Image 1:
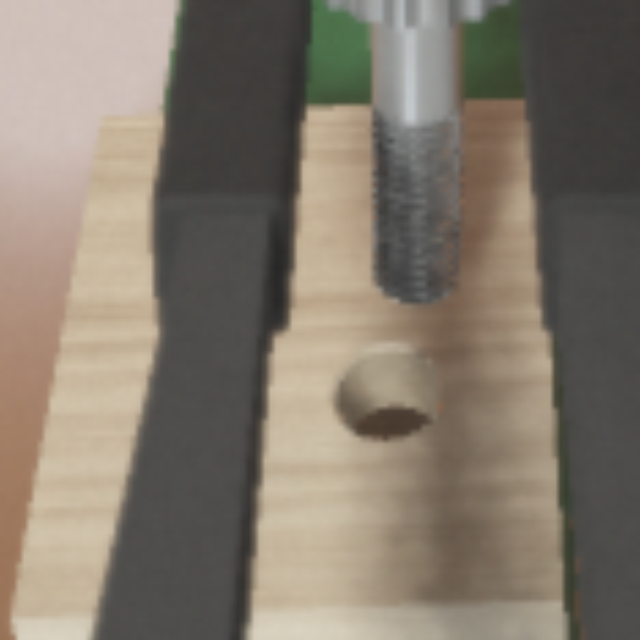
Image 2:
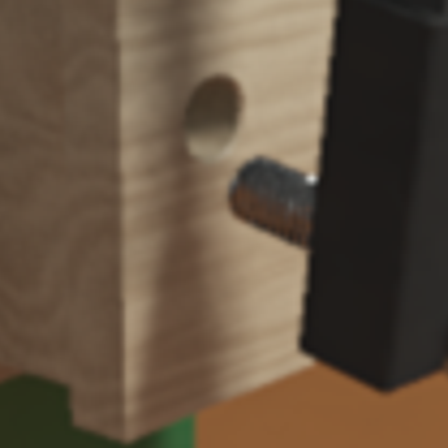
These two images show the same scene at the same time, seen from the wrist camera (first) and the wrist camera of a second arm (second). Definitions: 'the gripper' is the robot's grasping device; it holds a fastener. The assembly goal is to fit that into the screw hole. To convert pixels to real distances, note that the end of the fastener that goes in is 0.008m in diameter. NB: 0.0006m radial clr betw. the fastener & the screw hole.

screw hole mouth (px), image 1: [388, 391]
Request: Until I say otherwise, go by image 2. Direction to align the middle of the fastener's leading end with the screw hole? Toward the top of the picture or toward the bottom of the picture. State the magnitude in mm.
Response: up, 7 mm
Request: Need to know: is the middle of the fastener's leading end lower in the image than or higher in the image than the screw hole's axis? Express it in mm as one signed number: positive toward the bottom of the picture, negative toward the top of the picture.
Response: +7
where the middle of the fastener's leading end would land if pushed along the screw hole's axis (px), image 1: [422, 335]
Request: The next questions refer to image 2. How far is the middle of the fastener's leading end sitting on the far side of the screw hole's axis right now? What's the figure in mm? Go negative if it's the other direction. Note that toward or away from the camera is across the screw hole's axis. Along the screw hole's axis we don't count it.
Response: -1
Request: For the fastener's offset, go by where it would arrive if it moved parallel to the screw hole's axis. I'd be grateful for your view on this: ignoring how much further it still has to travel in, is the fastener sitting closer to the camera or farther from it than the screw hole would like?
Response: closer
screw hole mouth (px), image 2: [215, 118]
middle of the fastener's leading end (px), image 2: [251, 187]
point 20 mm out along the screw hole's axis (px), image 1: [370, 231]
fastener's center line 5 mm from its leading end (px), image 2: [285, 203]
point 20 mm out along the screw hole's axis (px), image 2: [360, 153]
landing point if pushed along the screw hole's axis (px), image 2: [197, 173]
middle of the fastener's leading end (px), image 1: [416, 276]
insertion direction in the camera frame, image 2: [-0.88, -0.24, 0.41]
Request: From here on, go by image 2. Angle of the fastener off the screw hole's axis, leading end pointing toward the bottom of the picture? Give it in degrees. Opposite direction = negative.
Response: -8
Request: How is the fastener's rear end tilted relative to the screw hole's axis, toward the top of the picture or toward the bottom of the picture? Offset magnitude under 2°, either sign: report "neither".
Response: down
